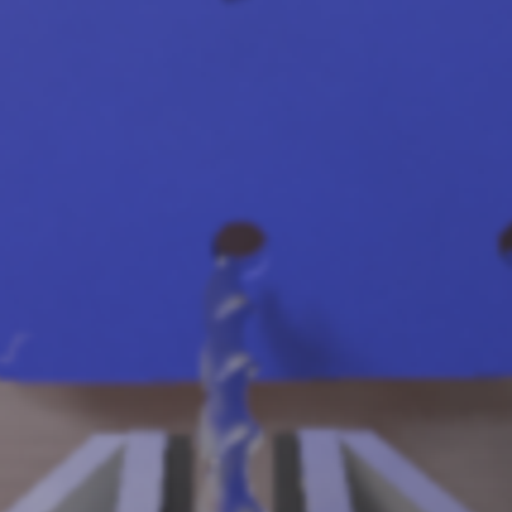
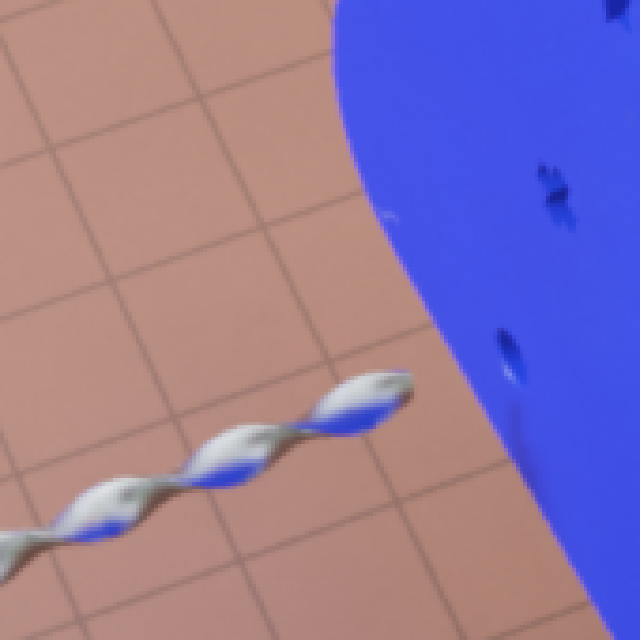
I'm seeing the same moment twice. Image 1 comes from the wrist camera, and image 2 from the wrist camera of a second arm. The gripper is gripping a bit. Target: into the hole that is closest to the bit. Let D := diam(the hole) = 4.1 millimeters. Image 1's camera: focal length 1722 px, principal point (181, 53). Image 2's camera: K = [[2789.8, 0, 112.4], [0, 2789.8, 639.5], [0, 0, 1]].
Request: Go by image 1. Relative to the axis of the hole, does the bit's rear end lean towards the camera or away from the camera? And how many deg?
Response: Away, 1°

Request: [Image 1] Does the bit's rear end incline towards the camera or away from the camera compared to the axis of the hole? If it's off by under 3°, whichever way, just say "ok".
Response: ok

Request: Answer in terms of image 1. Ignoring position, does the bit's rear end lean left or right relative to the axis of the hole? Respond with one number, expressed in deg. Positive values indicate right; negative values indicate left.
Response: 0
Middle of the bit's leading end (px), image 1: (229, 281)
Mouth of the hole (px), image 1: (241, 248)
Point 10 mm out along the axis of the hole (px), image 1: (243, 299)
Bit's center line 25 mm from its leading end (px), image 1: (232, 452)
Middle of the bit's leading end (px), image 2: (408, 385)
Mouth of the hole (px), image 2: (511, 358)
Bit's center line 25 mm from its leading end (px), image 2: (66, 529)
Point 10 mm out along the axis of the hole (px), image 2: (378, 413)
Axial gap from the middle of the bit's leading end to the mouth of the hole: 7 mm
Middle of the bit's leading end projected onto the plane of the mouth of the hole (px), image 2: (505, 345)
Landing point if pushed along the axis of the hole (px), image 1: (228, 245)
